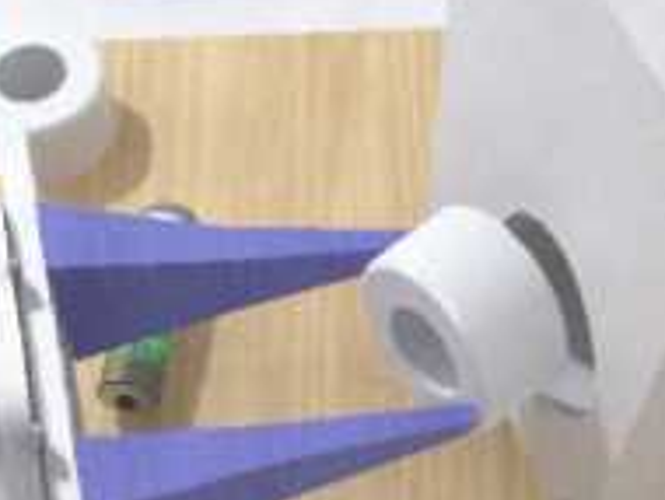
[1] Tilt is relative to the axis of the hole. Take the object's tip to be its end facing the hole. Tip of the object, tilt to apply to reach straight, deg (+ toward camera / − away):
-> 8°
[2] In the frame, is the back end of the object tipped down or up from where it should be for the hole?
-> down
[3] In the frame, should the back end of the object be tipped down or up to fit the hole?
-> up
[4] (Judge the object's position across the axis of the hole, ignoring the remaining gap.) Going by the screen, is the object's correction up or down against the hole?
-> The correction is down on the screen.
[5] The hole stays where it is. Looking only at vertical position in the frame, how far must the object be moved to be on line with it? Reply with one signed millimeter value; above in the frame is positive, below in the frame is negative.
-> -7.2 mm
